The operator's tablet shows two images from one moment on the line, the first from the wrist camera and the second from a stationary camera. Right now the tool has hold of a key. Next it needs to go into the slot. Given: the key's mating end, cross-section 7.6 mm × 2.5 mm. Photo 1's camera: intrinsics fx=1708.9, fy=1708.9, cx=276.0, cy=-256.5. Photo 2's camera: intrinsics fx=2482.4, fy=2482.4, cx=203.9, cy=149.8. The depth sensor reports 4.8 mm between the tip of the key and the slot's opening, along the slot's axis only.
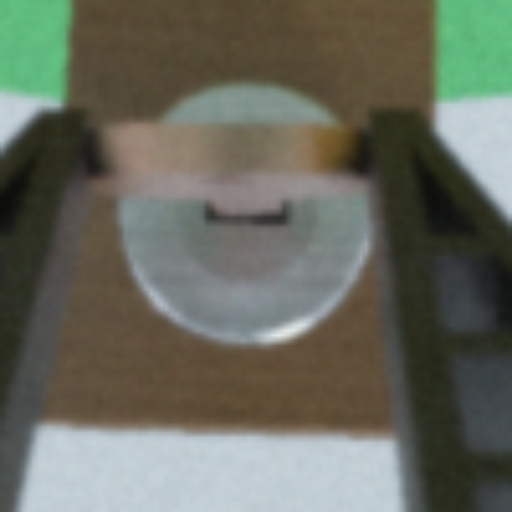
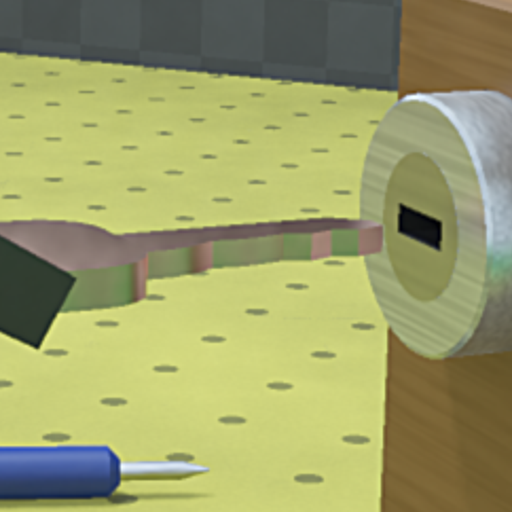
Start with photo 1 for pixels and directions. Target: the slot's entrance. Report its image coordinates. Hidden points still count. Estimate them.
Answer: [246, 208]

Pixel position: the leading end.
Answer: [239, 200]

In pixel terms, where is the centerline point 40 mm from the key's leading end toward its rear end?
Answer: [227, 156]

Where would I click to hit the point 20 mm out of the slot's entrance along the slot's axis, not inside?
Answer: [242, 190]

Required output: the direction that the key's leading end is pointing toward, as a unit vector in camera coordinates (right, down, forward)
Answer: [0.00, 0.33, 0.94]

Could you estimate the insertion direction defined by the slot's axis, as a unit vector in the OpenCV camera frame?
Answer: [0.00, 0.33, 0.94]

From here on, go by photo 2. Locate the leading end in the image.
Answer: [376, 235]

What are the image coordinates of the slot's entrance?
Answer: [420, 226]

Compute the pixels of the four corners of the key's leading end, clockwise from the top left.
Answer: [370, 220], [383, 225], [382, 251], [369, 246]

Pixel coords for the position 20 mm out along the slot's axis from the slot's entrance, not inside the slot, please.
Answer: [220, 243]

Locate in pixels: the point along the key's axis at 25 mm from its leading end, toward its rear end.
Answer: [119, 257]

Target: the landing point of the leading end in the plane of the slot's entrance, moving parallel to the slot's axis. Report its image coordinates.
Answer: [423, 232]

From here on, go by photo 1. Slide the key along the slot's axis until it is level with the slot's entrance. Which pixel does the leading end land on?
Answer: [240, 204]

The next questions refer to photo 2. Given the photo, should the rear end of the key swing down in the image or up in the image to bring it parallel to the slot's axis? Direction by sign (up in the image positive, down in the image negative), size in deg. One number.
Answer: 0

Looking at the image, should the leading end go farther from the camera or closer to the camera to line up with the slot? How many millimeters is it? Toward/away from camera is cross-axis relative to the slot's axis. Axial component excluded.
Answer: Farther, 1 mm
